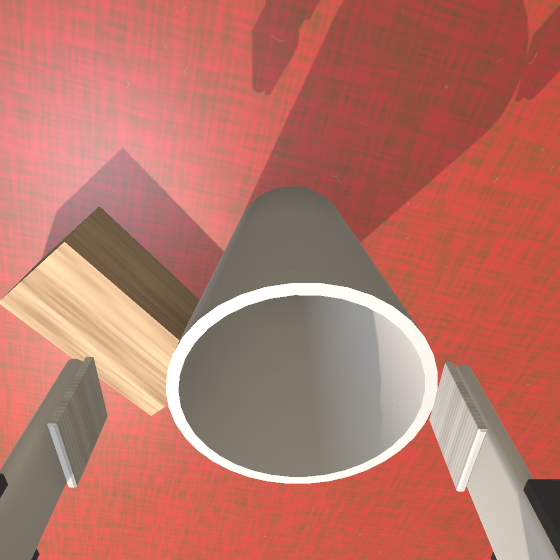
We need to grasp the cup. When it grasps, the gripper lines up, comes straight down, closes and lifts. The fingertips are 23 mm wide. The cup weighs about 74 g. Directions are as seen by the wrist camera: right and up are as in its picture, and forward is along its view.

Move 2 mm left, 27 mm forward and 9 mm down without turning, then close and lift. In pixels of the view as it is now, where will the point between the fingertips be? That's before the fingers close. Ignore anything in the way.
[264, 394]

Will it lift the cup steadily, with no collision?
Yes.

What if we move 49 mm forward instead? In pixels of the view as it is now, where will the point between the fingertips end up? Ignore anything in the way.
[272, 358]

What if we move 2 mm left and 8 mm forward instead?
[262, 382]

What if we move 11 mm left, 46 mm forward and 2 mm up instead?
[244, 356]

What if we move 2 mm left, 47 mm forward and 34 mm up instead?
[267, 273]
